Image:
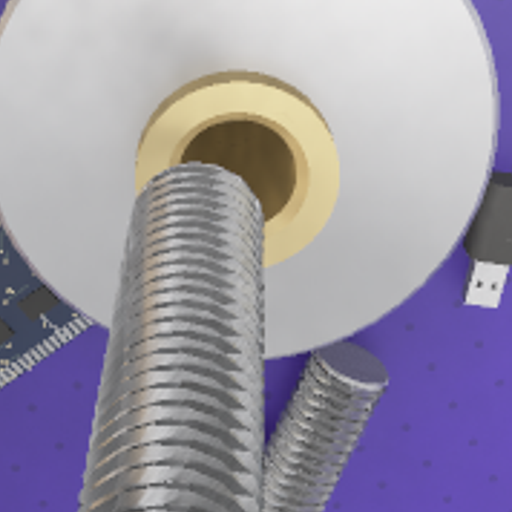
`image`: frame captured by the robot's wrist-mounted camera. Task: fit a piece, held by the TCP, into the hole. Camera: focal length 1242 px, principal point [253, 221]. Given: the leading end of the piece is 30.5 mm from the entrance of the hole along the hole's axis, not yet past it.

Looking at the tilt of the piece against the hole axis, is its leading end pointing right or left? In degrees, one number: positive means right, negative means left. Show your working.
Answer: Leading end at [197, 218]
50 mm back along its center line: [178, 435]
If it were straight, that would be at [206, 403]
The difference has a component of 31.0 px left
At about 8.84 px/mm, that's 31.0 / 8.84 = 3.5 mm
Its rear end leans asin(3.5 / 50) = 4° that way, so its leading end points right
Answer: 4
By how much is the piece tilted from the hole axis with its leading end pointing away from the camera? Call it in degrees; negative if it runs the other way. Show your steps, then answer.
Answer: If it were straight, the piece would be seen about 25° from end-on
It's seen about 30° from end-on
Its rear end leans 30 - 25 = 5° farther from the camera, so its leading end points closer to the camera
Answer: -5
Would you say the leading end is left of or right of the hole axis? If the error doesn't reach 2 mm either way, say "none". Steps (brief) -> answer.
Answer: Leading end at [197, 218], hole at [238, 180]
Gap along the axis ≈ 30.5 mm
Pushed straight in, it lands at [193, 144]
Its miss has a component of 40.9 px left
Scale that way ≈ 5.8 px/mm
Offset = 40.9 / 5.8 = 7.1 mm
Answer: left
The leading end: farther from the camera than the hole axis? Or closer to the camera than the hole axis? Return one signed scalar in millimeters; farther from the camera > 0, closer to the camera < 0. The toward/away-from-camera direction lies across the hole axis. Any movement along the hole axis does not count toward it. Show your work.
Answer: Leading end at [197, 218], hole at [238, 180]
Gap along the axis ≈ 30.5 mm
Pushed straight in, it lands at [193, 144]
Its miss has a component of 39.3 px closer to the camera
Scale that way ≈ 5.37 px/mm
Offset = 39.3 / 5.37 = 7.3 mm
Answer: -7.3
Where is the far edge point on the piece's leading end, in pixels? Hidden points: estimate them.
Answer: [202, 269]
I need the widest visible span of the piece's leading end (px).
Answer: 121 px
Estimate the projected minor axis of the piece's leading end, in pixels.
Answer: 105 px
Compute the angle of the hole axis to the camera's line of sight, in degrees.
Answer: 23 deg
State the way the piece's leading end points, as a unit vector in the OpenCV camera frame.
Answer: [0.00, -0.50, 0.87]
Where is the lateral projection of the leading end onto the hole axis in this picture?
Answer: [248, 258]
